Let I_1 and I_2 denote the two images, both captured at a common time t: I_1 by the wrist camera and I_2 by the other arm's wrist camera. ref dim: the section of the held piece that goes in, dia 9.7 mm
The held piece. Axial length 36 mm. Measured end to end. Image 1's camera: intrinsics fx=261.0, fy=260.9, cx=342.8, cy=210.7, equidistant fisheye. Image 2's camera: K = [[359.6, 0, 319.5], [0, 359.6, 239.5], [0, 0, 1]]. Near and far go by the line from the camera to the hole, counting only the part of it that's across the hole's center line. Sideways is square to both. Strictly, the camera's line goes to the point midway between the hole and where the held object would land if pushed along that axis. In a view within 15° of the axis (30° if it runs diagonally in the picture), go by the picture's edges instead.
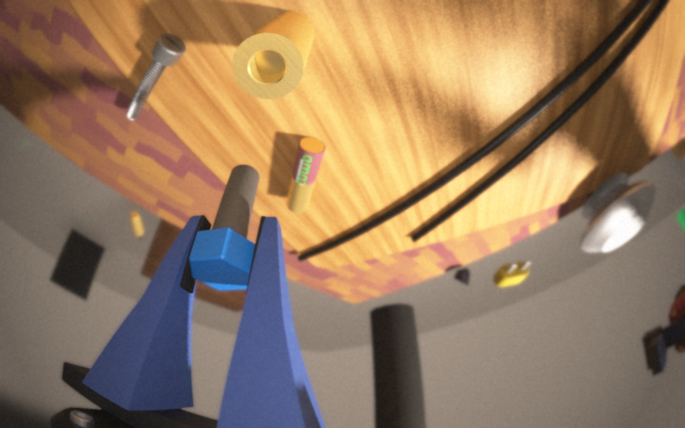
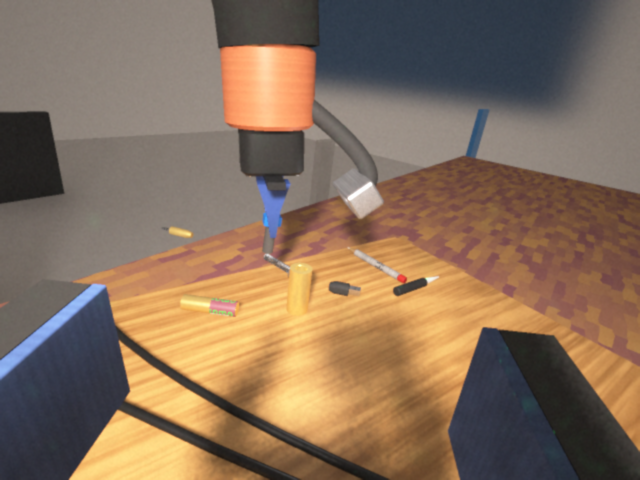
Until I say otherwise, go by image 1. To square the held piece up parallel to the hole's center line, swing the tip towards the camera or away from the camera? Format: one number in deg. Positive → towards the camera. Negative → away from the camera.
+5
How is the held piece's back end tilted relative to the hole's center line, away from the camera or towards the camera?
towards
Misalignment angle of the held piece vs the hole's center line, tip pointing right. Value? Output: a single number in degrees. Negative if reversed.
0
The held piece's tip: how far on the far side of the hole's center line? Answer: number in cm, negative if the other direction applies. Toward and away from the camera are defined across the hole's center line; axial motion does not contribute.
+3.15
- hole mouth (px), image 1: [266, 67]
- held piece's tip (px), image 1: [245, 176]
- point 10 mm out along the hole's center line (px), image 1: [258, 80]
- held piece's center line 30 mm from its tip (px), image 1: [224, 255]
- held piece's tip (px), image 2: [267, 251]
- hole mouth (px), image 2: [301, 268]
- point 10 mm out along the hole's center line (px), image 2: [302, 258]
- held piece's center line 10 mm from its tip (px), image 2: [268, 241]
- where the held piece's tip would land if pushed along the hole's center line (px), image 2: [266, 262]
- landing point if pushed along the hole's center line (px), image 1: [253, 152]
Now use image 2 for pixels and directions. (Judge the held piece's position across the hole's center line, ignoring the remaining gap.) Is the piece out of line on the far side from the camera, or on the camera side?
On the far side from the camera, 5.6 mm.
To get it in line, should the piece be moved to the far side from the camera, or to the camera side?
To the camera side, 5.6 mm.
